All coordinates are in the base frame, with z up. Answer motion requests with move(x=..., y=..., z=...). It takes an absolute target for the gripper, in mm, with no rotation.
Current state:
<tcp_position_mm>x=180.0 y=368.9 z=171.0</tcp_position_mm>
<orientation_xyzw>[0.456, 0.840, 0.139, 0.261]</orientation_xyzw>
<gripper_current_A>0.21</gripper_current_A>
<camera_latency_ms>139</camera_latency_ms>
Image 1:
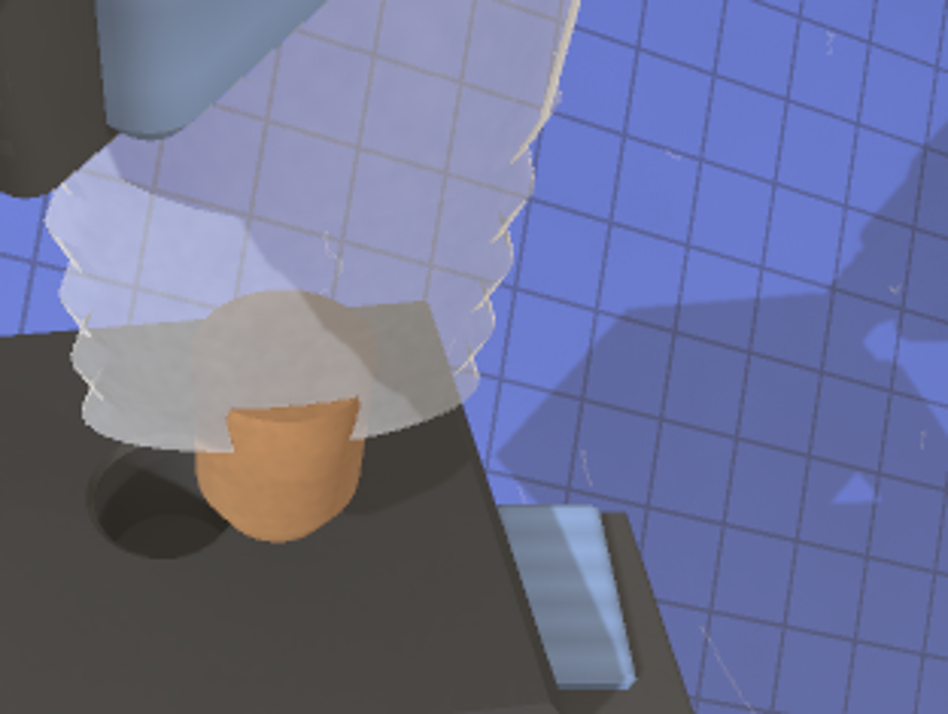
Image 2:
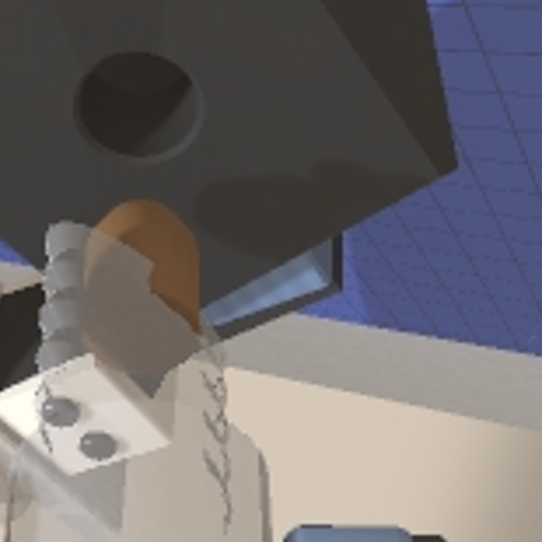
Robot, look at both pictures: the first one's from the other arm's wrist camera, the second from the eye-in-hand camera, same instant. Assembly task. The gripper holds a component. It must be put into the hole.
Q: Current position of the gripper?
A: x=180.0 y=368.9 z=171.0

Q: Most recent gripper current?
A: 0.21 A
